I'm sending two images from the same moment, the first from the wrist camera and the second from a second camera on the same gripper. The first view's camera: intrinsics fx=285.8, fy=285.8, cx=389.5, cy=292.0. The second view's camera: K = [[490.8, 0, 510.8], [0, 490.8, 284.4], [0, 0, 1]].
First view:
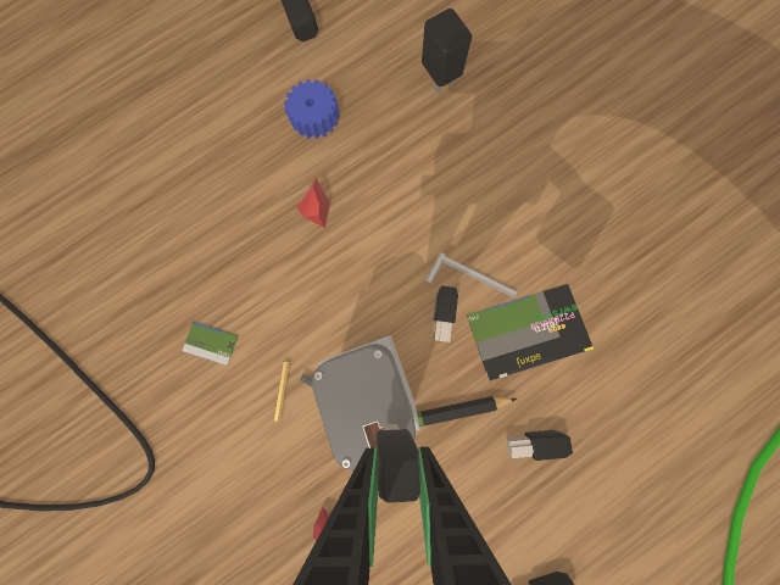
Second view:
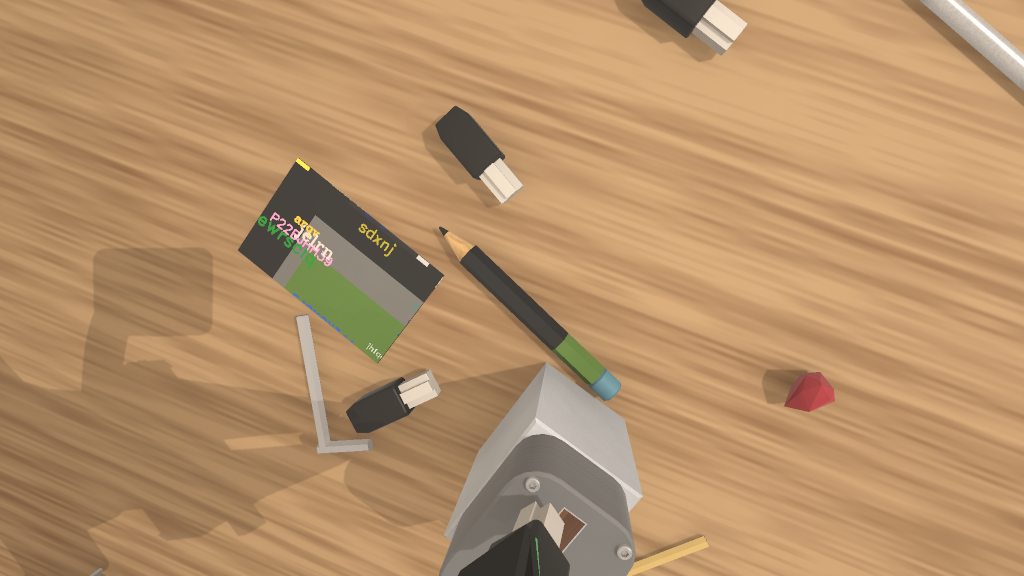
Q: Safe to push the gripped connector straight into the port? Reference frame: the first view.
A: Not yet. Tilt the gripped connector's rear end 6° to the left and 3° further from the camera, pivoting on its tip. Roll it 18° anticlockwise, as seen from its rear end. Move the gripped connector 7.5 mm to the left and 2.8 mm further from the camera. Then slide it straight in.

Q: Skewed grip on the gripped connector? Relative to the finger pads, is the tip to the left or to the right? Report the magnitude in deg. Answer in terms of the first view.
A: 5° left

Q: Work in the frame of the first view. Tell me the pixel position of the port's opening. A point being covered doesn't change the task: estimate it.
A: (374, 436)

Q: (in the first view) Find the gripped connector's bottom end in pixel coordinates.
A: (390, 437)

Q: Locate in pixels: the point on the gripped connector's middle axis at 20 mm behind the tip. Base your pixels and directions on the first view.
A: (394, 454)

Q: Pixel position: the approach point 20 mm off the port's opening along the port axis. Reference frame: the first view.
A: (370, 455)

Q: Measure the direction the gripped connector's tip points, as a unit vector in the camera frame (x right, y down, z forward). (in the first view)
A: [-0.08, 0.17, 0.98]

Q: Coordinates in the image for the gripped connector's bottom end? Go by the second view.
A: (540, 522)

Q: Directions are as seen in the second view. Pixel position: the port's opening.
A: (561, 531)

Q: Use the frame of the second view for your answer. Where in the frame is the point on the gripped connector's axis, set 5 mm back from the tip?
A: (536, 532)

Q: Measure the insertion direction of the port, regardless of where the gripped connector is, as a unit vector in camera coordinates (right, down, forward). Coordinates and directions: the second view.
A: [0.13, -0.14, 0.98]

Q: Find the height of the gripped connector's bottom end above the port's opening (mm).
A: 4.8

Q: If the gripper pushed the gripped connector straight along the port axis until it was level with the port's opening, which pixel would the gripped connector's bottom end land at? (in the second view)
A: (541, 511)

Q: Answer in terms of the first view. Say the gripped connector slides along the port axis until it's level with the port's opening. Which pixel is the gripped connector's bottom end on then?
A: (390, 433)

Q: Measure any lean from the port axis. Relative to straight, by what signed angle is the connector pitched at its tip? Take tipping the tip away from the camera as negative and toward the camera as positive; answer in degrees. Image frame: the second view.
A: -4°

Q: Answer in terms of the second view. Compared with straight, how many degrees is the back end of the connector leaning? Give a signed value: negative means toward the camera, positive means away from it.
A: -4°
